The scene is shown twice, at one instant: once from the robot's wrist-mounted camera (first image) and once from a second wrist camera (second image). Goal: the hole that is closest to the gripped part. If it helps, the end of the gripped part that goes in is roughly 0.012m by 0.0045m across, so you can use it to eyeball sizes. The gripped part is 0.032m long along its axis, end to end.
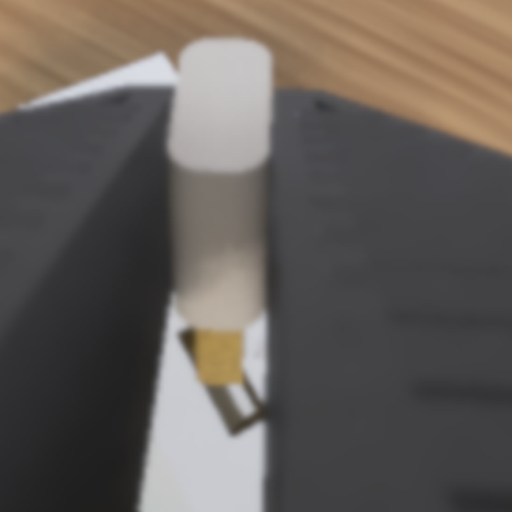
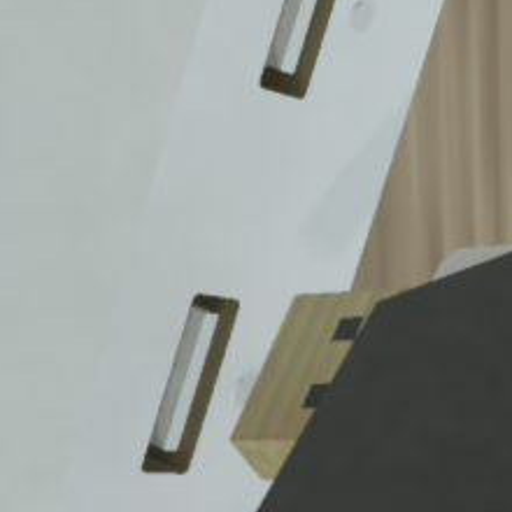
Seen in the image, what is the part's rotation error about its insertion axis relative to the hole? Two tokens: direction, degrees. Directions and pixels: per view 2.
clockwise 35

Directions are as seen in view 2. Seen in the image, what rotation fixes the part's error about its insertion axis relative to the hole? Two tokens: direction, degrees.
anticlockwise 35

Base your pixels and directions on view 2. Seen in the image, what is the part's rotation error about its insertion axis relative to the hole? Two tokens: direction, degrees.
clockwise 35

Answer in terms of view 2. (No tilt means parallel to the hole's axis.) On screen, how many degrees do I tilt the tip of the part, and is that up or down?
21°, up

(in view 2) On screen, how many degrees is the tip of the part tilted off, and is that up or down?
21°, down

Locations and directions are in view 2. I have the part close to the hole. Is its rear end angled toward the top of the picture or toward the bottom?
Top

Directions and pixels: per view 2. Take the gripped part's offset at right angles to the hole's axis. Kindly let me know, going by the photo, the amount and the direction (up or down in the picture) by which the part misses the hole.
Up, 2 mm
